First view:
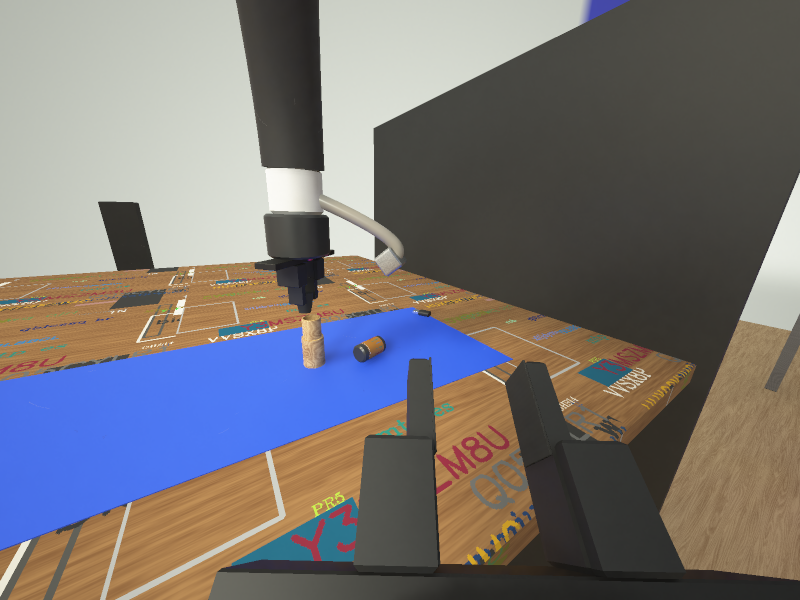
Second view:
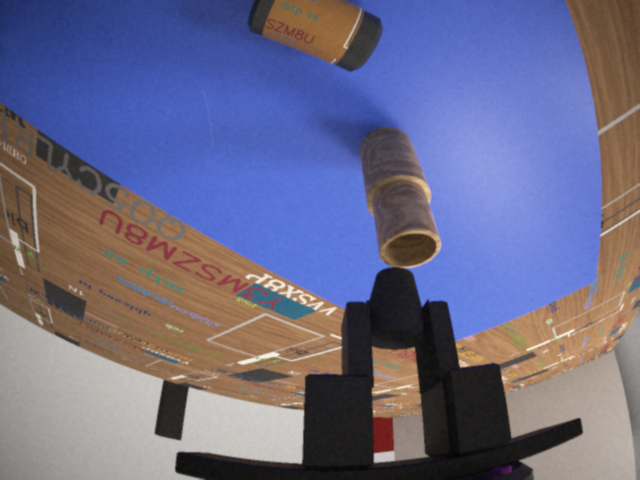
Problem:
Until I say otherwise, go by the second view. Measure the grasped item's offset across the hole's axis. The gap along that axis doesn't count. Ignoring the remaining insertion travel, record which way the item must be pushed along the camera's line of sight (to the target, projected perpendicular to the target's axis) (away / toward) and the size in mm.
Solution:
Toward, 8 mm

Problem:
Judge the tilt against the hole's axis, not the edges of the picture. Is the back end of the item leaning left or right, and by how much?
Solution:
Left, 7°

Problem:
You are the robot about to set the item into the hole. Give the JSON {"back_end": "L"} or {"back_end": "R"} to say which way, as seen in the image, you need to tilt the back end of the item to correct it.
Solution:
{"back_end": "R"}

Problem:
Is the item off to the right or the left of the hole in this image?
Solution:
The left
